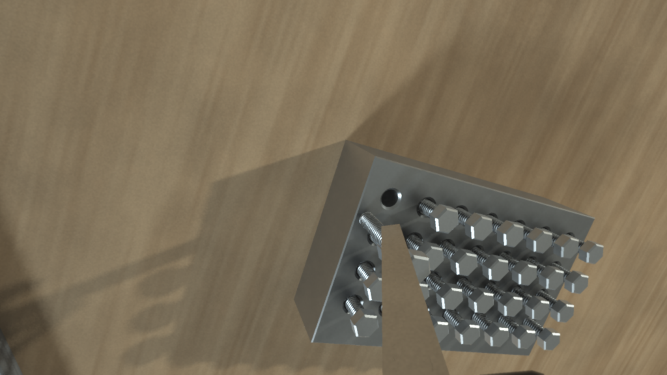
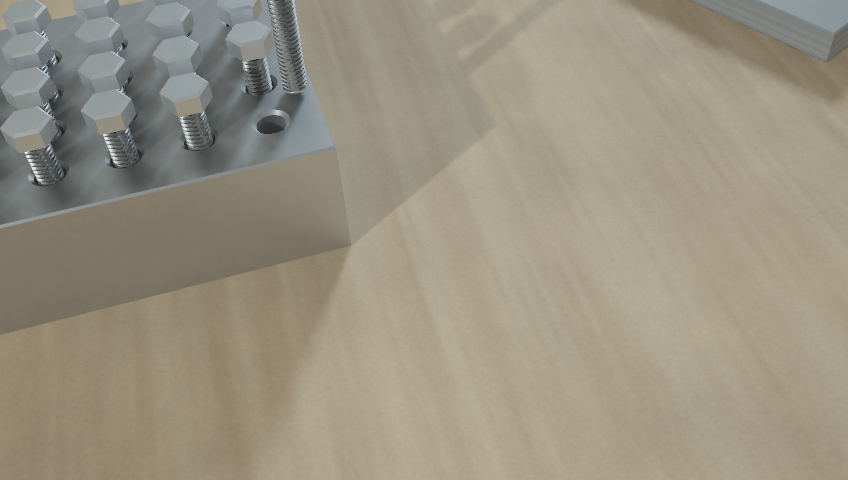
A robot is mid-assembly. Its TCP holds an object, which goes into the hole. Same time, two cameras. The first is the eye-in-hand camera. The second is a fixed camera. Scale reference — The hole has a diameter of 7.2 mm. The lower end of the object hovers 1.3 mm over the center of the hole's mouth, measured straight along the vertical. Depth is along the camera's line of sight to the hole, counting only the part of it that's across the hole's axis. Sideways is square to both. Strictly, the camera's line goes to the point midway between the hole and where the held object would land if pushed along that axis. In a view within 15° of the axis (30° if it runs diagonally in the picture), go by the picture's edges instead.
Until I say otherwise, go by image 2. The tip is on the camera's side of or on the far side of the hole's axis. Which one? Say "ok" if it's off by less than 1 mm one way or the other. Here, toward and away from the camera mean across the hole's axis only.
Far side
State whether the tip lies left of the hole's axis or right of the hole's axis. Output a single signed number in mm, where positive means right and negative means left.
7
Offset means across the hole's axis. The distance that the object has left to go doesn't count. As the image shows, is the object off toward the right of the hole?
Yes
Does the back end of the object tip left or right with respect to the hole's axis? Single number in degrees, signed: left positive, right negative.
-0.8
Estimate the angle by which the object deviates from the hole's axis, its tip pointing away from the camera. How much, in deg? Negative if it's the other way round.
-1.6
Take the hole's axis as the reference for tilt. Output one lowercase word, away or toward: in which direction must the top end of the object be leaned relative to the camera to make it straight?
toward
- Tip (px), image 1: (366, 218)
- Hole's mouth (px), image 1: (390, 199)
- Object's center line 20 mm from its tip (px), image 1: (389, 242)
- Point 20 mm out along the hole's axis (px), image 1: (417, 218)
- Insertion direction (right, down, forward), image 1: [-0.32, -0.30, 0.90]
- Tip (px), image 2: (295, 87)
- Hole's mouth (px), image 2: (271, 121)
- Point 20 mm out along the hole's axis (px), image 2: (255, 48)
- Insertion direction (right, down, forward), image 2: [0.06, 0.69, 0.72]
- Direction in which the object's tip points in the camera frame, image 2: [0.05, 0.71, 0.70]
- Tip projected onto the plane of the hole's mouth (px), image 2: (296, 91)
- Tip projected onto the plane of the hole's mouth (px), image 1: (365, 217)
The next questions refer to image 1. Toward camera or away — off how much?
3 mm toward the camera.
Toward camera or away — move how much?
3 mm away from the camera.
